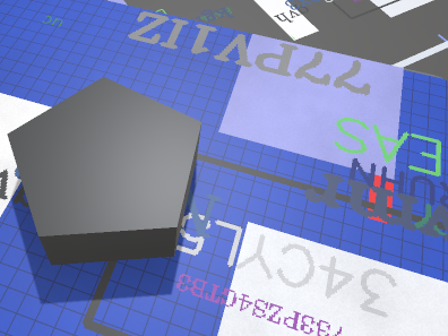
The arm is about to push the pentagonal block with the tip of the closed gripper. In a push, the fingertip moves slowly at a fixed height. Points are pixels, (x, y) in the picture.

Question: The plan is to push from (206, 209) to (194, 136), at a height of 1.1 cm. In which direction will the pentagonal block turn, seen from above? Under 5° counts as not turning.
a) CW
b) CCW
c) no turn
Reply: b
